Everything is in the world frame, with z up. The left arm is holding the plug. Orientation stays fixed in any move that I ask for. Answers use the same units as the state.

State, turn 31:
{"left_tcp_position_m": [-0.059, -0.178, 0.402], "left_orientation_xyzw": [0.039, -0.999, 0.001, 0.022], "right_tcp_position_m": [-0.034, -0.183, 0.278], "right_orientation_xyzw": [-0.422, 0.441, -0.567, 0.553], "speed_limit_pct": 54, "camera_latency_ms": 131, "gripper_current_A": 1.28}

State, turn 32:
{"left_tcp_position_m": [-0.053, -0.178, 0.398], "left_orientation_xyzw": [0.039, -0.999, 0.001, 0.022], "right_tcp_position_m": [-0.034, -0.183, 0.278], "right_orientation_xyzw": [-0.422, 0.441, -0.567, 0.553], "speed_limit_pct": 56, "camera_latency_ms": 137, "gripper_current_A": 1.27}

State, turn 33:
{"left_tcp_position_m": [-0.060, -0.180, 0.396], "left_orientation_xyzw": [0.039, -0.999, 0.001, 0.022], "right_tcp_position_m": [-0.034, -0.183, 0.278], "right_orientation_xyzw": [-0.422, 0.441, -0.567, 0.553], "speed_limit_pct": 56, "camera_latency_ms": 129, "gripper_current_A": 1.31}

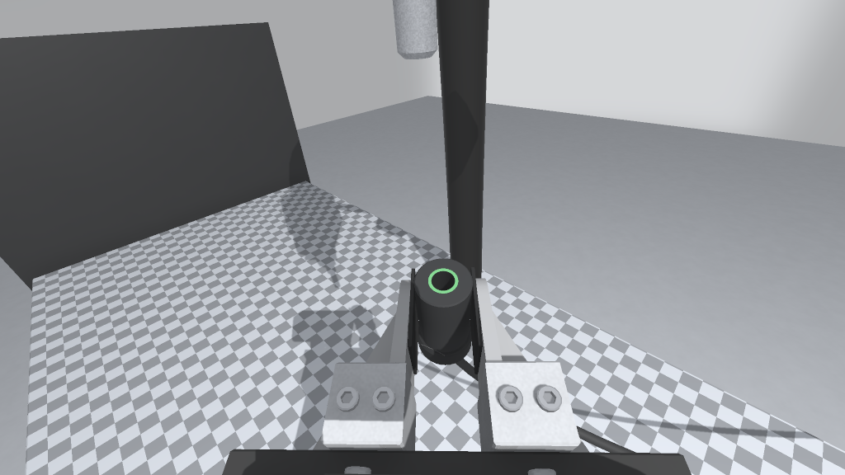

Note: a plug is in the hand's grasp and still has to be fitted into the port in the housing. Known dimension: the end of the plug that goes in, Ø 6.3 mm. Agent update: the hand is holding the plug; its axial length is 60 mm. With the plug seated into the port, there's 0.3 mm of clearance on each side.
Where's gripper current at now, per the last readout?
1.31 A
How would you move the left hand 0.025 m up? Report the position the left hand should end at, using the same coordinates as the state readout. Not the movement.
[-0.060, -0.180, 0.421]
